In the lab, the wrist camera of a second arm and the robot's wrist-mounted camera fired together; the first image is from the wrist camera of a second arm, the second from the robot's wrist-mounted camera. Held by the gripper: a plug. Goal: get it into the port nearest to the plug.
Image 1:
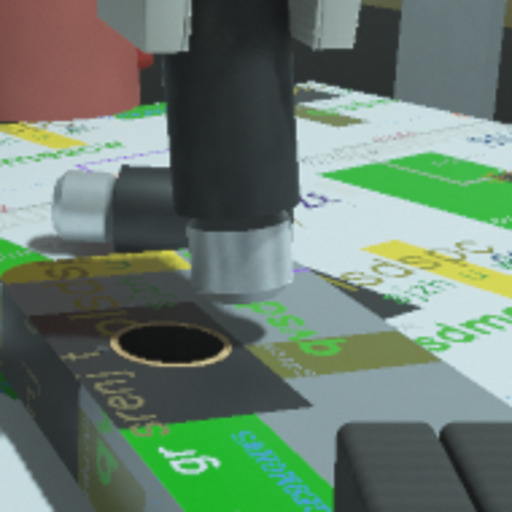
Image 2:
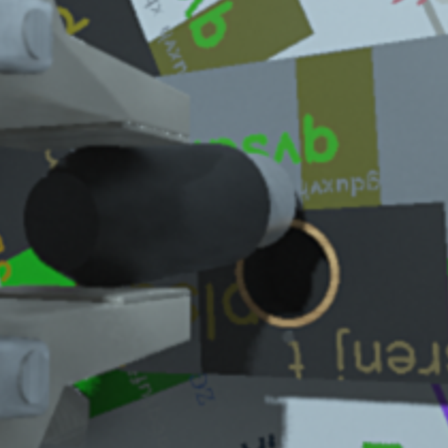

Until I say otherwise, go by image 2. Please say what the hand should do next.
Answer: Tilt the plug's tail end 5 degrees toward the top of the picture and 6 degrees to the near side, pivoting on its tip. Move the plug 0.0122 m toward the bottom of the picture and 0.0024 m to the near side. Then guide it straight in.
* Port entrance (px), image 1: (170, 343)
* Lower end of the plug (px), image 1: (243, 294)
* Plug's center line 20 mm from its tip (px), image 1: (234, 166)
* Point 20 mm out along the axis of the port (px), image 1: (176, 216)
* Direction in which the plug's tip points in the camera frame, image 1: [0.09, 0.97, 0.20]
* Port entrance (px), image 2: (285, 272)
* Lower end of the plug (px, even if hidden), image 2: (259, 199)
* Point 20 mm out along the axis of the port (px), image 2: (237, 275)
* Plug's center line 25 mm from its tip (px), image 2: (176, 208)
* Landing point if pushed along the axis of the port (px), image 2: (273, 200)
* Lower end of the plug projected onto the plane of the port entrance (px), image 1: (241, 332)
